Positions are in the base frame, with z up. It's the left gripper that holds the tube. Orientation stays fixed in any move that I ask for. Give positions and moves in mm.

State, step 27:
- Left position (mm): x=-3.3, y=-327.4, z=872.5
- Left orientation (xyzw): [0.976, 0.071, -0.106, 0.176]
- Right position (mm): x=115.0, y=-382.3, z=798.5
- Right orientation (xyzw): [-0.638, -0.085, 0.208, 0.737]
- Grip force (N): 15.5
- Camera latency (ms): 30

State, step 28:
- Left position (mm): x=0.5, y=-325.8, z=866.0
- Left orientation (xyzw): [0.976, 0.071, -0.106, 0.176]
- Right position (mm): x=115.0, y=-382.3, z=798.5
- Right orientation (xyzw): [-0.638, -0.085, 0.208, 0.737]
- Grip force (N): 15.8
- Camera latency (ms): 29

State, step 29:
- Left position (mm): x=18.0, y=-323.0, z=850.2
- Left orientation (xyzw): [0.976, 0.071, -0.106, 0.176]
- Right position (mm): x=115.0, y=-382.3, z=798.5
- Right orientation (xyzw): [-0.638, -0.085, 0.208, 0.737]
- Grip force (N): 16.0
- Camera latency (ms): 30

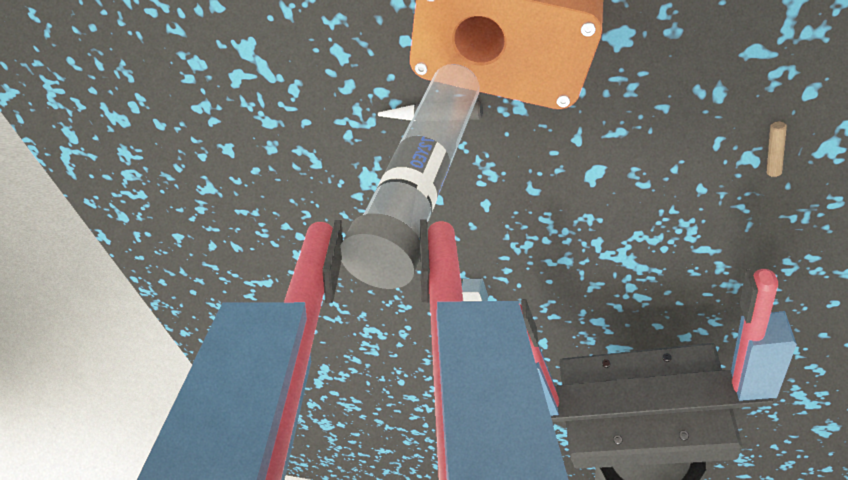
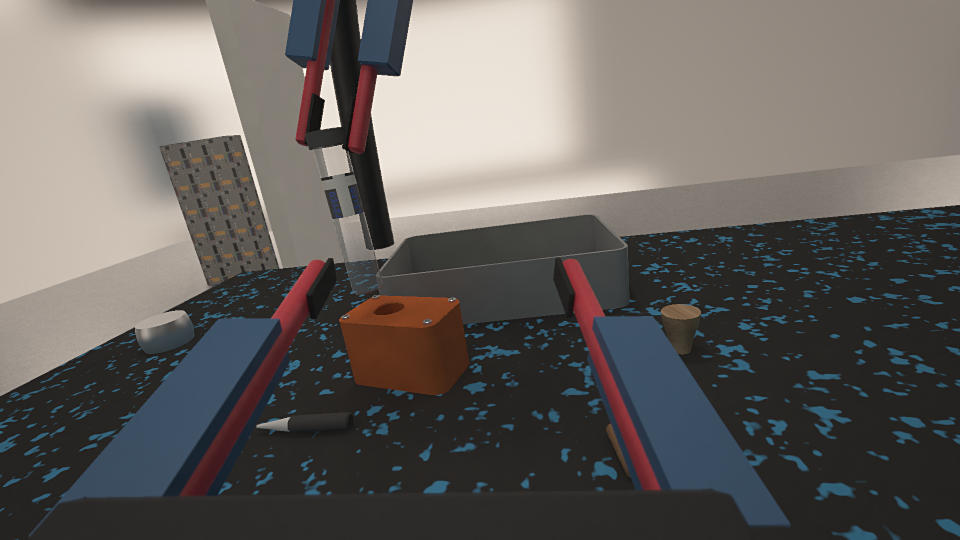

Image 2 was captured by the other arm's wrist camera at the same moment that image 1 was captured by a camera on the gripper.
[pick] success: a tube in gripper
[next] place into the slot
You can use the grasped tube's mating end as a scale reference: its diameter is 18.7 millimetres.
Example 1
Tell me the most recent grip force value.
16.0 N
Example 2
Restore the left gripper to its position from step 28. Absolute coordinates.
x=0.5, y=-325.8, z=866.0
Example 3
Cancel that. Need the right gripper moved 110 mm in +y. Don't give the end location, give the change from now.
x=0.0, y=110.0, z=0.0
